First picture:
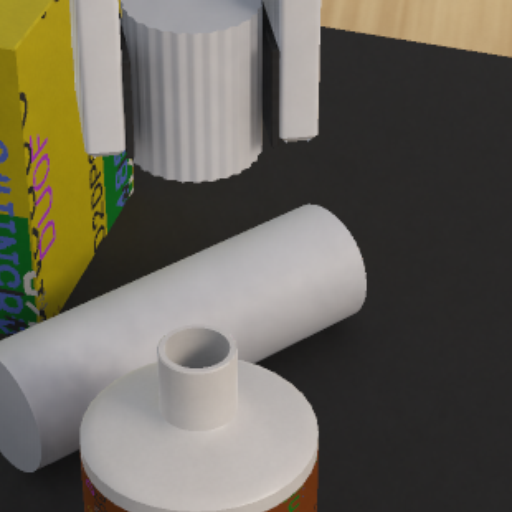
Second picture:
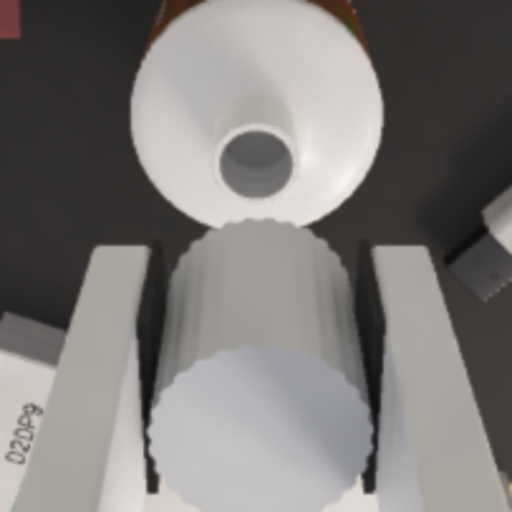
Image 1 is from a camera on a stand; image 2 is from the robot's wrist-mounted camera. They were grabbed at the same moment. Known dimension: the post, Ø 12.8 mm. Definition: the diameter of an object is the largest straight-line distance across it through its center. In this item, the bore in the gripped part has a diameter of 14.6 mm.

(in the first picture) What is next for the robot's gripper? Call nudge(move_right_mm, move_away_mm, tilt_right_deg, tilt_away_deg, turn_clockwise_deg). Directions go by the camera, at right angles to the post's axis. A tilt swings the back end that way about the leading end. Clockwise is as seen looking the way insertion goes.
nudge(-0.4, -0.4, 0, 0, 0)
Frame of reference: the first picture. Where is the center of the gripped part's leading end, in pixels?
(195, 145)
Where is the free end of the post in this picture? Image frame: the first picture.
(197, 347)
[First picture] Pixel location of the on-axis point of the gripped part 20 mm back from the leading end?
(192, 24)
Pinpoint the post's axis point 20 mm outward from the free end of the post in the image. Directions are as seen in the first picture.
(194, 244)
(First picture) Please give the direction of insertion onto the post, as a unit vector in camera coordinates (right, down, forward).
[-0.02, 0.77, 0.63]
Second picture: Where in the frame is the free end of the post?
(256, 165)
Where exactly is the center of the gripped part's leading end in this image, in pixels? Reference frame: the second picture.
(259, 299)
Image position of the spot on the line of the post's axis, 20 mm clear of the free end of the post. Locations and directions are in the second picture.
(255, 229)
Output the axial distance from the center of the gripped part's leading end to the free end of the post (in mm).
37 mm
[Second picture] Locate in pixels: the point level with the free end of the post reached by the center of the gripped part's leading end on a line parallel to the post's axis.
(259, 163)
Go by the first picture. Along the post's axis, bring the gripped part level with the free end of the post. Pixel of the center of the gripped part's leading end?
(199, 346)
